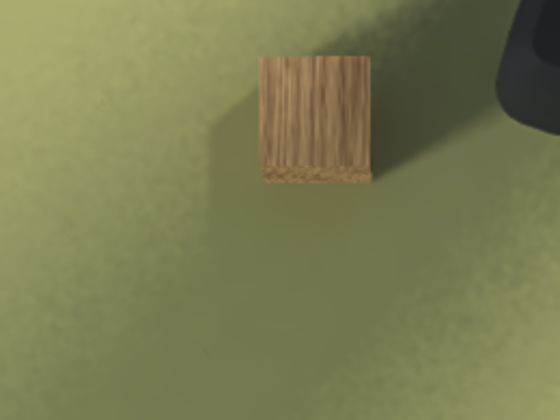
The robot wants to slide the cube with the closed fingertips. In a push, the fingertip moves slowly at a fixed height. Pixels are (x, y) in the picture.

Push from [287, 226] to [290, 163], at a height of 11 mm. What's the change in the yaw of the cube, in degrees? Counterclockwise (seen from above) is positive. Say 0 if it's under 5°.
-19
